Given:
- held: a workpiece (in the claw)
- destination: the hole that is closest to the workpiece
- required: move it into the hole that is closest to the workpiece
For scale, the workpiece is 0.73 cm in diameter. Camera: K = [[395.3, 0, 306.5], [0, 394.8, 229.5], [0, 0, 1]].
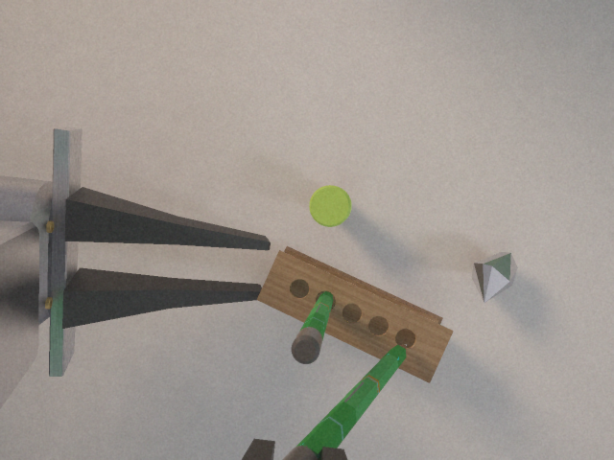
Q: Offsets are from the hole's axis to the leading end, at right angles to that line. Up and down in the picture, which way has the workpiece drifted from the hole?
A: Down
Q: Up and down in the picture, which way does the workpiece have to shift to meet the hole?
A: Up
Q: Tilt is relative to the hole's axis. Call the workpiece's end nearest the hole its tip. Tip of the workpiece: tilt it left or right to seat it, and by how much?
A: Left by 19°
